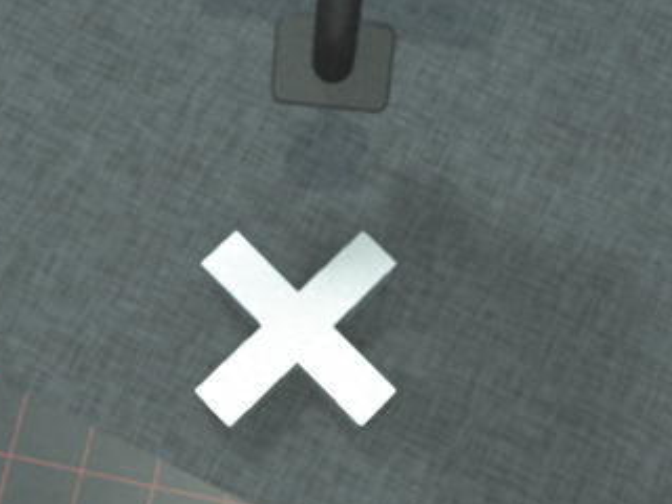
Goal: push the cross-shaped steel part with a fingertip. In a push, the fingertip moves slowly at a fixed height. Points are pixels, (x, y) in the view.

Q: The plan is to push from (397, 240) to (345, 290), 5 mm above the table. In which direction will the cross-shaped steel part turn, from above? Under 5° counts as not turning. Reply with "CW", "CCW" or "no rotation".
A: no rotation
